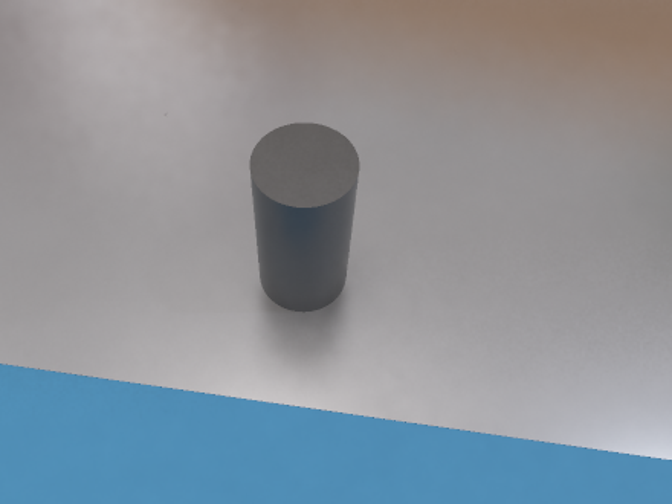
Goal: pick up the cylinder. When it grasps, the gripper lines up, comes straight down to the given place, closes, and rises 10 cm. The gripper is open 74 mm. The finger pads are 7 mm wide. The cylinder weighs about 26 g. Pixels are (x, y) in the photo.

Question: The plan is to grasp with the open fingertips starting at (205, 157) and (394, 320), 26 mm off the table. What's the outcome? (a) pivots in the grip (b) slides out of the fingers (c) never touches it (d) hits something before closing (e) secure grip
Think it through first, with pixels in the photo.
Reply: Way in: clear.
The fingers overlap it by 27 mm from their tips.
Width at the pads: 26 mm
Once gripped, the pads press on it head-on.
Weight: about 26 g
Center of mass: (303, 224), 4 mm horizontally from the middle of where it's gripped
The pads can hold that.
Answer: e
